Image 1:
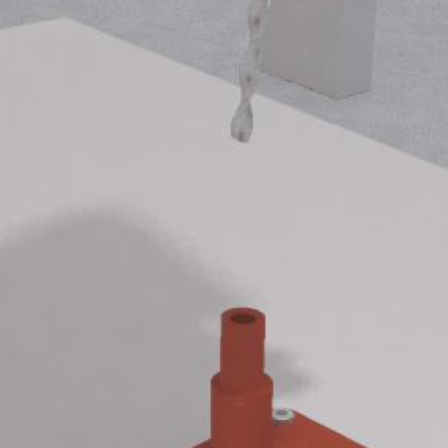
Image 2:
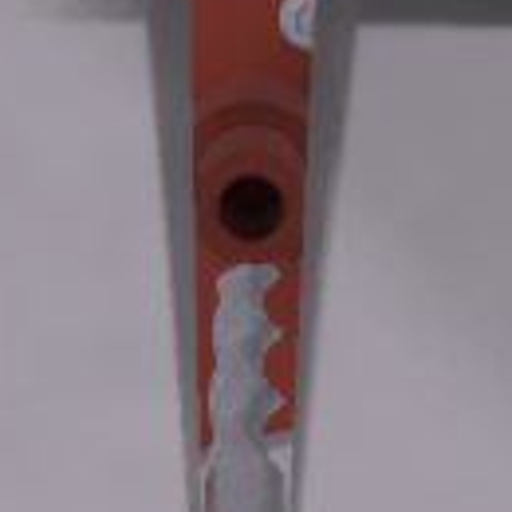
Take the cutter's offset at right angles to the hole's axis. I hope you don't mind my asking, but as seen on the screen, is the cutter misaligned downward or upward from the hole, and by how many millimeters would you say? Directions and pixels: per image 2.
Upward, 1 mm
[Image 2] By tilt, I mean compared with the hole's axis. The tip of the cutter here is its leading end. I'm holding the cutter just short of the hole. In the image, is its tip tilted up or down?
Up
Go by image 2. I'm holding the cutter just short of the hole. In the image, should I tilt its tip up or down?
Down
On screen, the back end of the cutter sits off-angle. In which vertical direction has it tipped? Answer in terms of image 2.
Down
